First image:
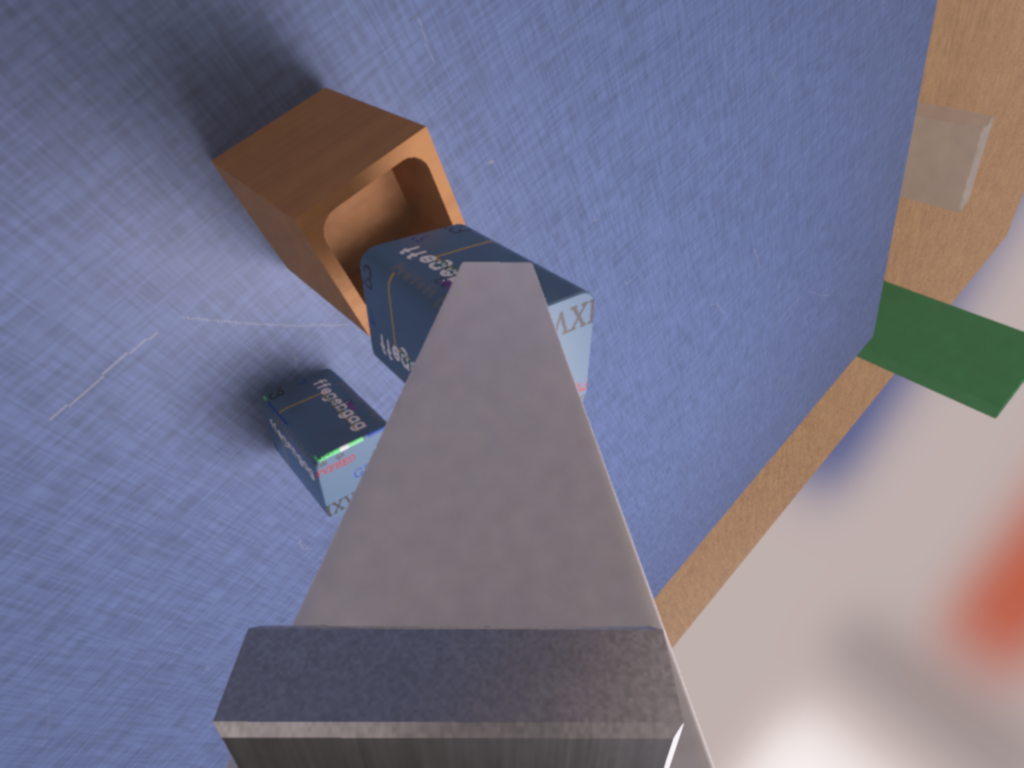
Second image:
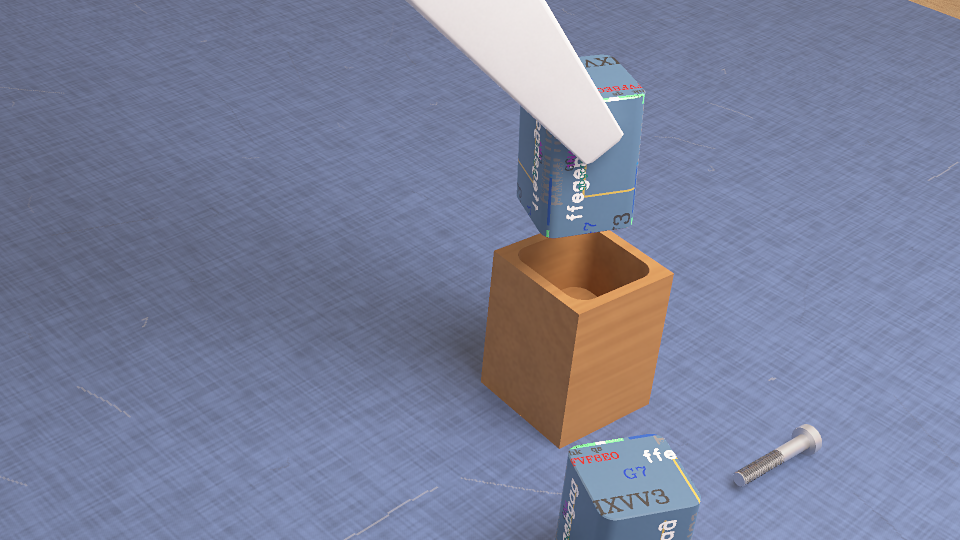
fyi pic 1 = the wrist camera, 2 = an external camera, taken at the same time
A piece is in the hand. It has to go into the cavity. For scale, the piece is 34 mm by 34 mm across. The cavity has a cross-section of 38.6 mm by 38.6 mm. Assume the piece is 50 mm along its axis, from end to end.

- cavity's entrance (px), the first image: (396, 237)
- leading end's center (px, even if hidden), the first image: (421, 292)
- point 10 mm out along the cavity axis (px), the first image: (414, 248)
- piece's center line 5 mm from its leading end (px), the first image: (431, 299)
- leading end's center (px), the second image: (573, 209)
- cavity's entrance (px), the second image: (583, 262)
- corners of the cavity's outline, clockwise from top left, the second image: (510, 252), (586, 223), (657, 271), (579, 304)
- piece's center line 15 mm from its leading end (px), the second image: (576, 171)
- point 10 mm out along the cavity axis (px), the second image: (586, 239)
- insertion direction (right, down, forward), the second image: [-0.08, 0.83, 0.56]
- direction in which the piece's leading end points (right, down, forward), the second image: [-0.02, 0.83, 0.55]
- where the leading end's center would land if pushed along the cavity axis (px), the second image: (565, 271)
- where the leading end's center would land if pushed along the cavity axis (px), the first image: (372, 259)
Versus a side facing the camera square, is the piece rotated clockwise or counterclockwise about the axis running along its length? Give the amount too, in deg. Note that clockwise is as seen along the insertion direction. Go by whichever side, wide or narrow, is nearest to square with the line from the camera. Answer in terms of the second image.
counterclockwise, 22°
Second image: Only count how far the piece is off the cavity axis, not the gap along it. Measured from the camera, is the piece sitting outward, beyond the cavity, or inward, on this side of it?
Inward
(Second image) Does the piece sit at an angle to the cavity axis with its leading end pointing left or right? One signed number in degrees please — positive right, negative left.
3
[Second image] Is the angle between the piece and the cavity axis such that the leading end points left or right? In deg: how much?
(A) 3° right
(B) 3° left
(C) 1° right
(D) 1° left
A
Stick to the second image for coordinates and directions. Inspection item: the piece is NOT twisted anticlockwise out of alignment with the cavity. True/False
True
